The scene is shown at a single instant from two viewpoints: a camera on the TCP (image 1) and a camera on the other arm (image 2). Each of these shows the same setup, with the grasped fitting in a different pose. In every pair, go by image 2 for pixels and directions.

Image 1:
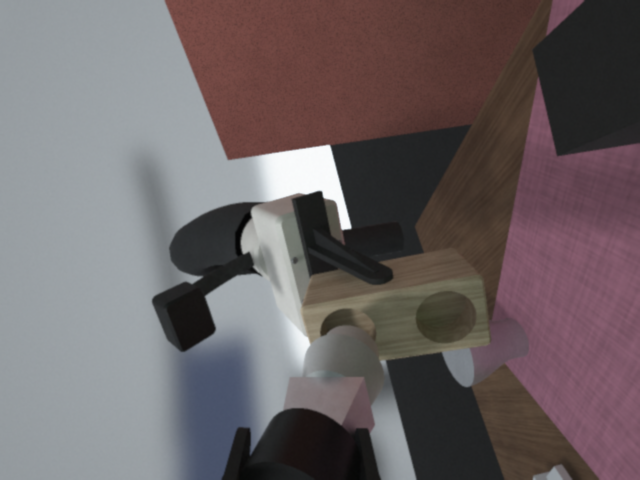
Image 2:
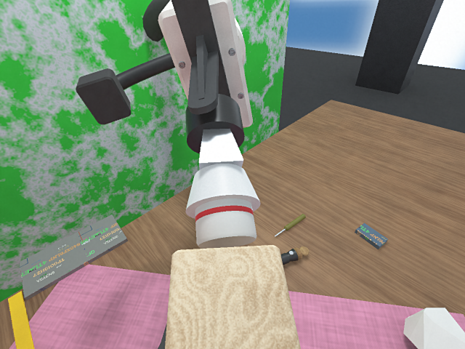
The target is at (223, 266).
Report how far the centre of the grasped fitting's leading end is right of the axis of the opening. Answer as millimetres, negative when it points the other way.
2

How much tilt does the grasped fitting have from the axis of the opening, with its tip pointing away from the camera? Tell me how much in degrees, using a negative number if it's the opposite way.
12

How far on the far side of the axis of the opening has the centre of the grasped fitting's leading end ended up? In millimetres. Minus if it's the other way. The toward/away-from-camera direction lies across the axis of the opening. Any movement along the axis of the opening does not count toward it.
1

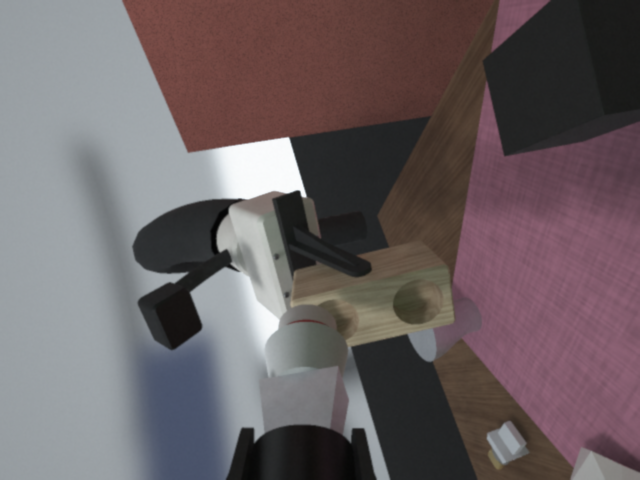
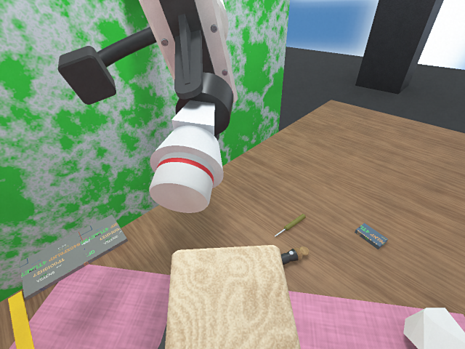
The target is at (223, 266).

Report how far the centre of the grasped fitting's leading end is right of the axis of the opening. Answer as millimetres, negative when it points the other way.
-19

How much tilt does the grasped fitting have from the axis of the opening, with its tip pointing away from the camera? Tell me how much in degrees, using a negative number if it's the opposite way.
4

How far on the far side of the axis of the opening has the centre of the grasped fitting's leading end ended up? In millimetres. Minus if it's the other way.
-10

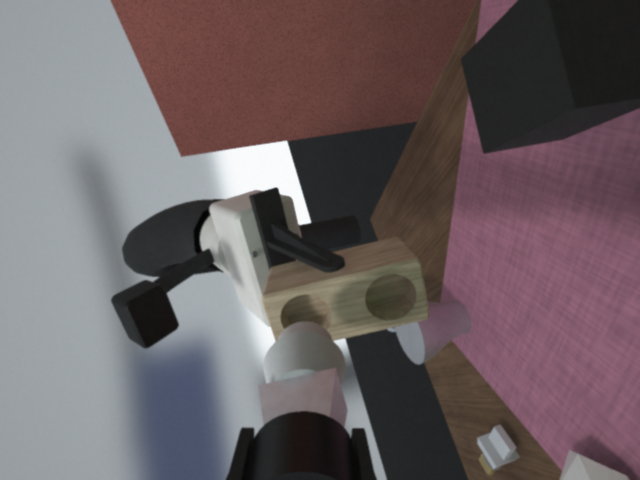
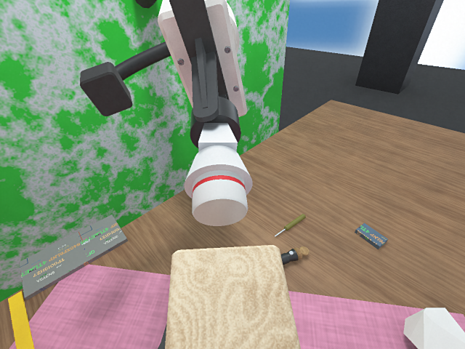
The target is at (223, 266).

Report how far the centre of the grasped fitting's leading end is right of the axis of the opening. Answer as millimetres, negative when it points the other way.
0

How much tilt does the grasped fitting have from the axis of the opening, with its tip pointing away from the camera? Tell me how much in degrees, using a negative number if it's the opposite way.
0

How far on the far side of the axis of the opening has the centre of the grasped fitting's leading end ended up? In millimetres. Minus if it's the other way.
0
